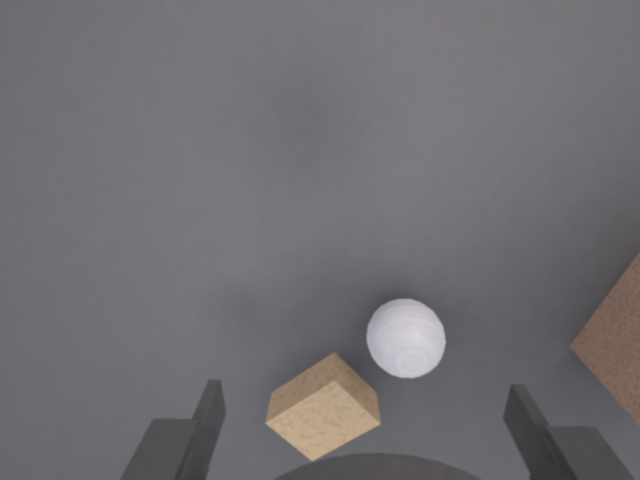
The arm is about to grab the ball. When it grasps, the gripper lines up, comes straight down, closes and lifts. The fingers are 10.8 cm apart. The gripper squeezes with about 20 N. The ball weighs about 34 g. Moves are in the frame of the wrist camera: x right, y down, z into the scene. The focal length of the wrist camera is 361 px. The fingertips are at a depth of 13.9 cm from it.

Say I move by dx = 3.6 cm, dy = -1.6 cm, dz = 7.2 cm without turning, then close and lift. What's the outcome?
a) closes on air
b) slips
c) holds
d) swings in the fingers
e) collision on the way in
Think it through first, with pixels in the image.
Open fingertips: (316, 315) and (503, 316)
Their height above the table: 3.3 cm
Way in: clear.
The fingers overlap it by 1.1 cm from their tips.
They meet a corner or a slope.
That's too steep for friction to hold.
Answer: b

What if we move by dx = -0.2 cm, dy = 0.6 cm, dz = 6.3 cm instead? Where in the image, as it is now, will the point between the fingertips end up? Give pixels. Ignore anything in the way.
(346, 360)

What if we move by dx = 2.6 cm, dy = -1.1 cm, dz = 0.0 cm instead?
(431, 370)

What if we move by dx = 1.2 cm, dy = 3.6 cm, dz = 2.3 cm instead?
(382, 455)

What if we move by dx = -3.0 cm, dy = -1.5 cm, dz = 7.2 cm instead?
(297, 319)

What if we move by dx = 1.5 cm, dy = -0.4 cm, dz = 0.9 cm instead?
(396, 377)

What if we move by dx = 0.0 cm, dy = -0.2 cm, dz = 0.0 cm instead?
(362, 394)

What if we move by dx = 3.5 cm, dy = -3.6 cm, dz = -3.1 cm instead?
(490, 323)

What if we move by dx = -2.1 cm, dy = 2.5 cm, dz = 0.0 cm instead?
(307, 464)
